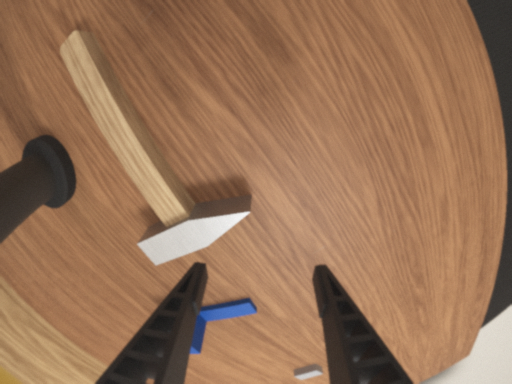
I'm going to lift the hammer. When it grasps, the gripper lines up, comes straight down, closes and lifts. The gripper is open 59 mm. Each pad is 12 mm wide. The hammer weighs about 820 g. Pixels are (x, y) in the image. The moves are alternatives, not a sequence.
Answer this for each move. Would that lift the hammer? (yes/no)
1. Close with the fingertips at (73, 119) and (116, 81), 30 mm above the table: no
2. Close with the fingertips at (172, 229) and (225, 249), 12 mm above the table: no
